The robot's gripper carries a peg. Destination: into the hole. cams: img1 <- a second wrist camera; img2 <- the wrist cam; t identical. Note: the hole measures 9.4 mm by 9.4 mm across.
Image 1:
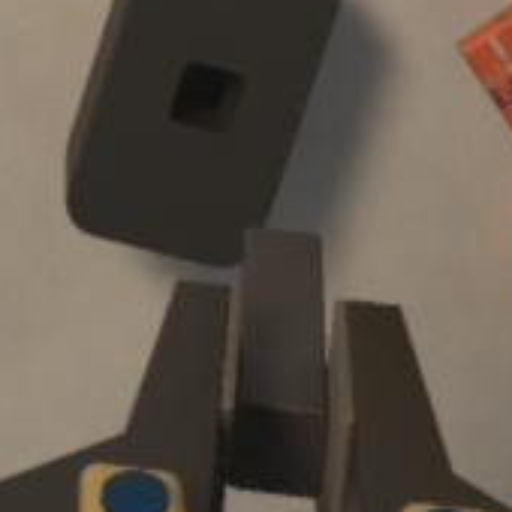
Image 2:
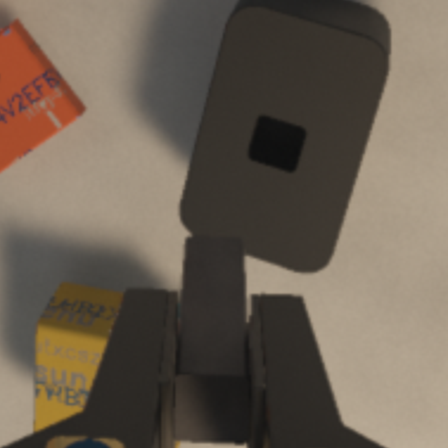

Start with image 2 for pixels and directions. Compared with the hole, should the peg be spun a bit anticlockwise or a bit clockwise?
clockwise
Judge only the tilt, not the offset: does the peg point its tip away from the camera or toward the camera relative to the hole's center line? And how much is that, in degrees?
Away, 5.0°
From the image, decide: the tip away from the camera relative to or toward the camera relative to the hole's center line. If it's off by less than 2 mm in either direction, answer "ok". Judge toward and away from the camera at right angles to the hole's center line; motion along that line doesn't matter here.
ok
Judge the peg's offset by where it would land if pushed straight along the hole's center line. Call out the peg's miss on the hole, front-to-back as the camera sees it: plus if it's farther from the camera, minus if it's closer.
-1.2 mm
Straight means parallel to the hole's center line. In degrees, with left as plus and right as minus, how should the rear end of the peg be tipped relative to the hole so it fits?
+8.8°
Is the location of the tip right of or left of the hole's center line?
Left
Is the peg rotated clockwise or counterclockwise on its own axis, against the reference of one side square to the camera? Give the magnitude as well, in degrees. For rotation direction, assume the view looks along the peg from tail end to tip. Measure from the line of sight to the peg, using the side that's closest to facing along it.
0.0°
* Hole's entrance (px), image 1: (207, 98)
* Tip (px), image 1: (280, 264)
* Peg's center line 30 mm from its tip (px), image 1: (277, 441)
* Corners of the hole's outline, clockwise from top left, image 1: (186, 59), (248, 76), (228, 136), (166, 119)
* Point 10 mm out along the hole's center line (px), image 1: (215, 123)
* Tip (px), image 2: (214, 264)
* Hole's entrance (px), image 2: (276, 143)
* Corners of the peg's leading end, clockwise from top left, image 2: (184, 234), (244, 237), (243, 293), (184, 290)
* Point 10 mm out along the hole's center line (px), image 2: (269, 167)
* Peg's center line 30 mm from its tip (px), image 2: (211, 402)
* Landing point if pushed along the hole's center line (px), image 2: (259, 131)
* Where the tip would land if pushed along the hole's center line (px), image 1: (227, 112)
